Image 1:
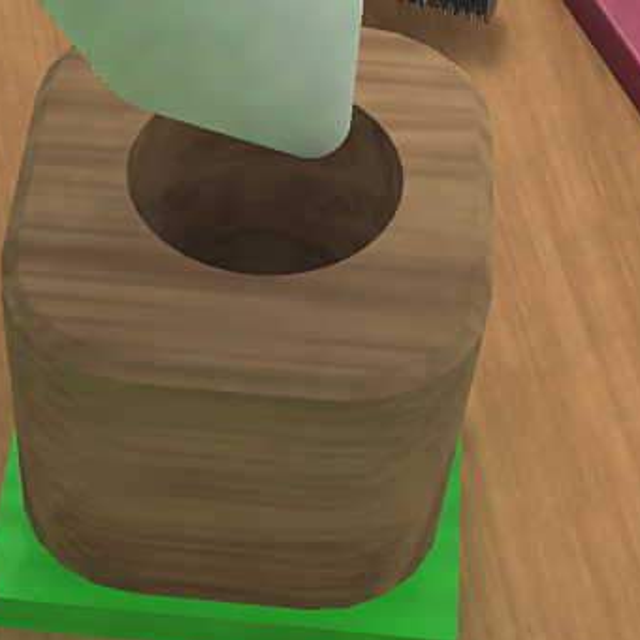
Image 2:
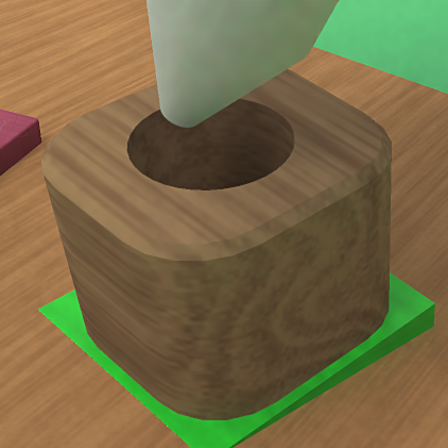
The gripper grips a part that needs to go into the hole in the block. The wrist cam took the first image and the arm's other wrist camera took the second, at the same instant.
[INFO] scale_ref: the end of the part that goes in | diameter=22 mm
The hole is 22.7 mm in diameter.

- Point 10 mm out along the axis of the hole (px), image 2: [203, 77]
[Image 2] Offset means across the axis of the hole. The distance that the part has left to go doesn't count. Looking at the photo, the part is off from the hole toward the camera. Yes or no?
No
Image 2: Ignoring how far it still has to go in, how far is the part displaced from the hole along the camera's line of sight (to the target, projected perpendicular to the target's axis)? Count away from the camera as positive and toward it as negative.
+2.3 mm
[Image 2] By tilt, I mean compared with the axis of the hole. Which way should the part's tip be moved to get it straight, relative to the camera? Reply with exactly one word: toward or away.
toward
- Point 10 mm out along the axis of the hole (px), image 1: [271, 77]
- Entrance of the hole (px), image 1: [264, 172]
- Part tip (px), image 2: [180, 112]
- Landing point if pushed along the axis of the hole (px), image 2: [183, 134]
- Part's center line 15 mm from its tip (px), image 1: [247, 19]
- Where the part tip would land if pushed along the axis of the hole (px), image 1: [314, 160]
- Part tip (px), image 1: [318, 128]
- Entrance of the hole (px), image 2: [212, 140]
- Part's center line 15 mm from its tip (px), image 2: [218, 31]
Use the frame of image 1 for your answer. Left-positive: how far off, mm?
-4.0 mm
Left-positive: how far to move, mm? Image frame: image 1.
4.0 mm
